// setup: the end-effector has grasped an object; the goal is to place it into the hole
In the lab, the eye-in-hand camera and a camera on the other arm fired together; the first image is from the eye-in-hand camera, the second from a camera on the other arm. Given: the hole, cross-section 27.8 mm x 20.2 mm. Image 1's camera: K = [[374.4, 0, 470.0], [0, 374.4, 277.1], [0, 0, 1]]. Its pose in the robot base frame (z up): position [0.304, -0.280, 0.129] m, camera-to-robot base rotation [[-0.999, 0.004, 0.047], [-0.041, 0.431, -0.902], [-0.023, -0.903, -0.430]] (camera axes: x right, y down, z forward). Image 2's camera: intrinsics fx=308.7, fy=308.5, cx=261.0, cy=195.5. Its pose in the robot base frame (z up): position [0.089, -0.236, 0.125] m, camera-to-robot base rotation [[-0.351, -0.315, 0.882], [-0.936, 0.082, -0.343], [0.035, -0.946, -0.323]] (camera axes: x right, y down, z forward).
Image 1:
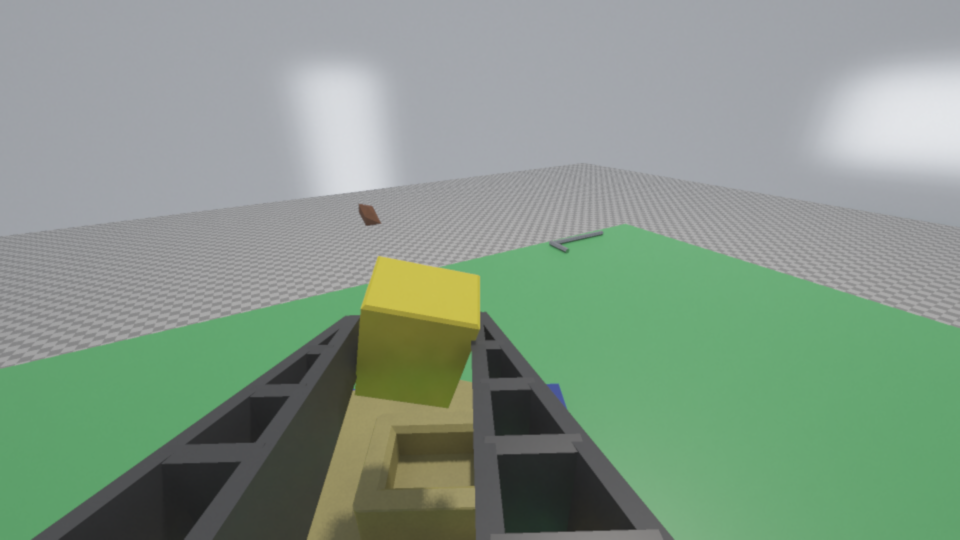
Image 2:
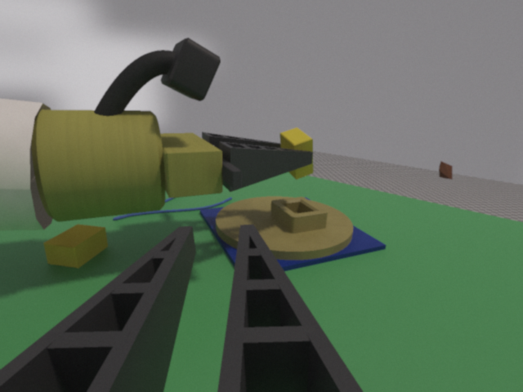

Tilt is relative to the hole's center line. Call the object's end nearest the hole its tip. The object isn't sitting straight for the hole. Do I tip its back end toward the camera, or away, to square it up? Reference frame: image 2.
Away

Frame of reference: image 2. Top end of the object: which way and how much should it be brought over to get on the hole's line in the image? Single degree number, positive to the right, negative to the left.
6°

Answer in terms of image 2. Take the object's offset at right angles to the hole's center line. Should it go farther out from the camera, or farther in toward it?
Farther in toward the camera, 5 mm.

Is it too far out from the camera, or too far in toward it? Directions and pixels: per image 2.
Too far out from the camera, 5 mm.

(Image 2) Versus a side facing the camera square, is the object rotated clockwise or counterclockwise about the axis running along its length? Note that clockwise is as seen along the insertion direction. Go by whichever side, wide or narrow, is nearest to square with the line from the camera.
Counterclockwise
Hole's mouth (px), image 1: (433, 453)
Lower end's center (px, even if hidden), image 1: (406, 375)
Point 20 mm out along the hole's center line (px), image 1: (429, 406)
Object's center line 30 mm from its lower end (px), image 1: (423, 303)
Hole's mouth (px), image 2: (298, 205)
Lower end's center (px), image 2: (297, 170)
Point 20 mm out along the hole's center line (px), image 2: (300, 184)
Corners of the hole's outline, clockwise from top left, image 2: (281, 202), (300, 199), (316, 210), (296, 212)
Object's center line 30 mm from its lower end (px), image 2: (295, 140)
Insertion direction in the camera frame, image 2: [-0.04, 0.95, 0.32]
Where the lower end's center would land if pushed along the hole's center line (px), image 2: (295, 203)
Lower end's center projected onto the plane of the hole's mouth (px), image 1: (416, 455)

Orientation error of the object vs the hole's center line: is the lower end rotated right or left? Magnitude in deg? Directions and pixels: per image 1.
Left, 12°

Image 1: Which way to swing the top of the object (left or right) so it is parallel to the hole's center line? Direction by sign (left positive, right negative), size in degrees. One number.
12
